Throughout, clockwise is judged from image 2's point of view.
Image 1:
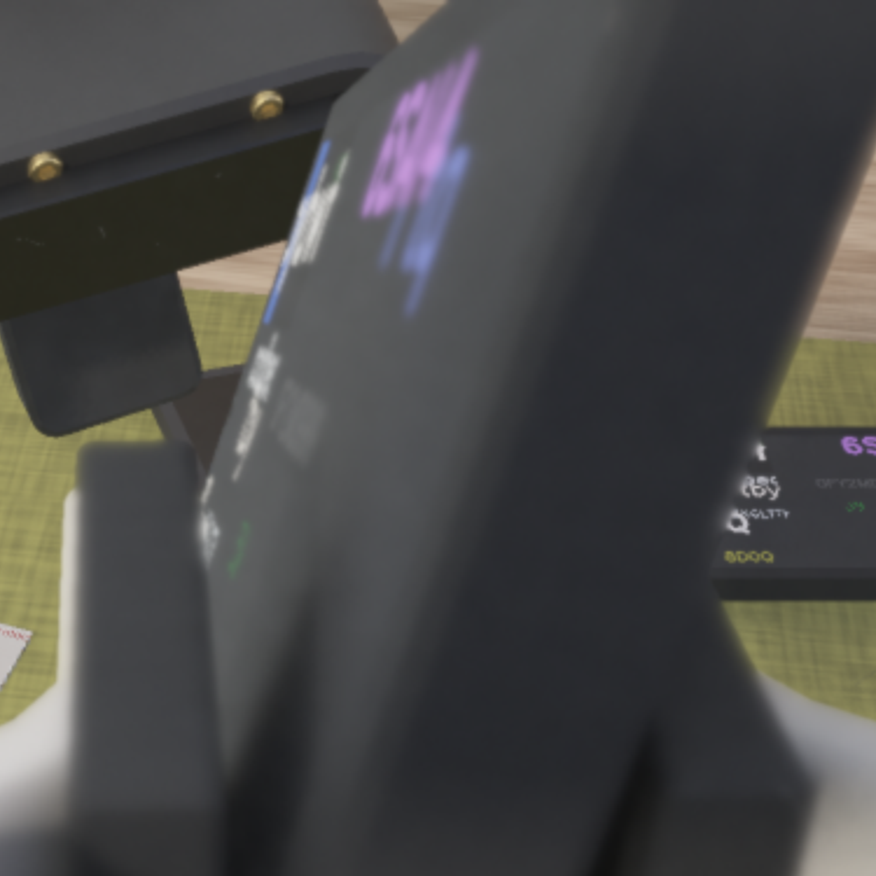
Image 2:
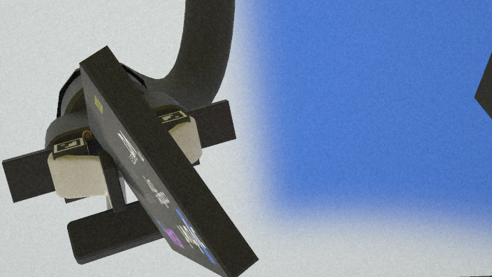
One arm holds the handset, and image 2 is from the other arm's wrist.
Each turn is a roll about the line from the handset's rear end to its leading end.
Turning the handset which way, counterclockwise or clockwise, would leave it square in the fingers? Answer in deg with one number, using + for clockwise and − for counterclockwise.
19
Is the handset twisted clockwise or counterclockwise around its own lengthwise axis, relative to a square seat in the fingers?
counterclockwise
